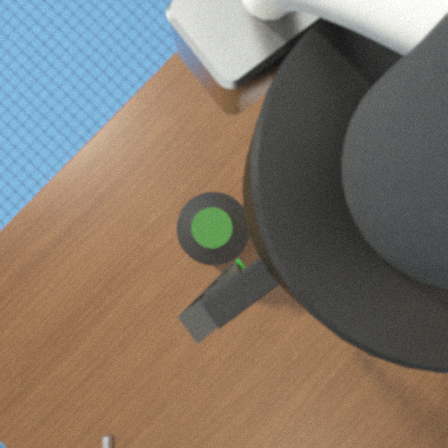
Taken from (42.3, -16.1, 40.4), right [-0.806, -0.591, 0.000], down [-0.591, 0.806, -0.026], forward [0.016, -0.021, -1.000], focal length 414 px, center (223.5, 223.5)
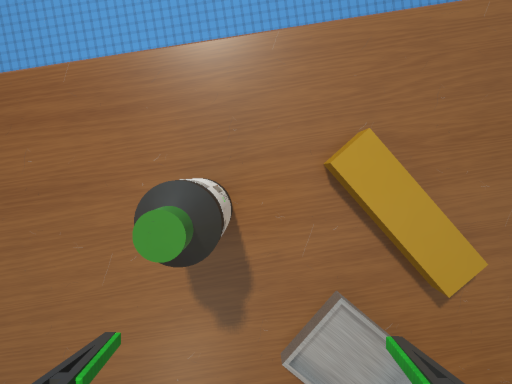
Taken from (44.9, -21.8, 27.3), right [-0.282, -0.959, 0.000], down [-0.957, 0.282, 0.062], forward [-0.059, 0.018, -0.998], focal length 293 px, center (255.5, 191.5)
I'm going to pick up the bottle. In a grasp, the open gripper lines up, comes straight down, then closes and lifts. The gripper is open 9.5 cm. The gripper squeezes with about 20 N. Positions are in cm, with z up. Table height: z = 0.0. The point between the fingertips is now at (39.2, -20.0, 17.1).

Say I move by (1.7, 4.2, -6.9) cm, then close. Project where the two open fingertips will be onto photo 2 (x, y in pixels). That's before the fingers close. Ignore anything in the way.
(99, 265) and (259, 268)

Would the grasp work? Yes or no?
No

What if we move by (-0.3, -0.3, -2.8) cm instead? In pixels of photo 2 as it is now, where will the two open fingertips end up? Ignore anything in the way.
(157, 307) and (366, 310)

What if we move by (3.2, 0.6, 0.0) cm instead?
(77, 260) and (345, 264)
